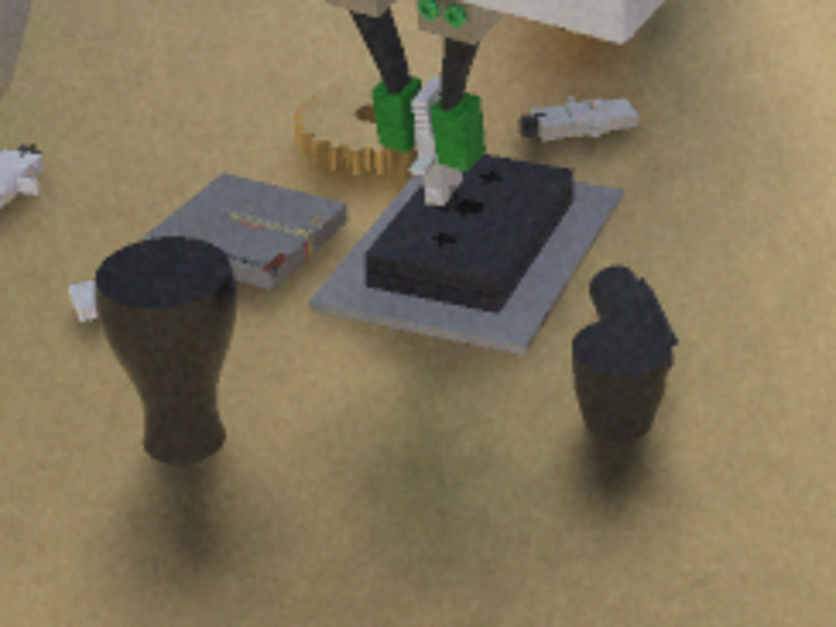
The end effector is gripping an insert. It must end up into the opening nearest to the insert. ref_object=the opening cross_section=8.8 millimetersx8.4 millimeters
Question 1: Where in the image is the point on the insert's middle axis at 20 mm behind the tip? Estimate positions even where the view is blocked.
(438, 149)

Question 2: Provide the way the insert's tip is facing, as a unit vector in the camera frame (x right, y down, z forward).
[0.12, 0.79, 0.60]

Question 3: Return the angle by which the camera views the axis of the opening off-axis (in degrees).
58.8

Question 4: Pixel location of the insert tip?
(447, 207)

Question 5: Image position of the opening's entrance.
(444, 238)

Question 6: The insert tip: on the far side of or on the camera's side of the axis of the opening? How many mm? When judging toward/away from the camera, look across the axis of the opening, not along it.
1 mm to the far side

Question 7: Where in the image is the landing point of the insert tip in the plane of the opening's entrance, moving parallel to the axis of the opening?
(447, 236)

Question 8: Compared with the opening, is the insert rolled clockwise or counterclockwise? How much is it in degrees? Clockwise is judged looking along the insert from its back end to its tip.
Unclear from this view: probably between 20.0° clockwise and 40.0° counterclockwise. A closer look or another angle would help.

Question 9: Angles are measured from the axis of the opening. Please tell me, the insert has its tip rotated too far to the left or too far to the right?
Too far to the right.

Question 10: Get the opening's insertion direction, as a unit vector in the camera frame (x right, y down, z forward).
[0.01, 0.84, 0.54]
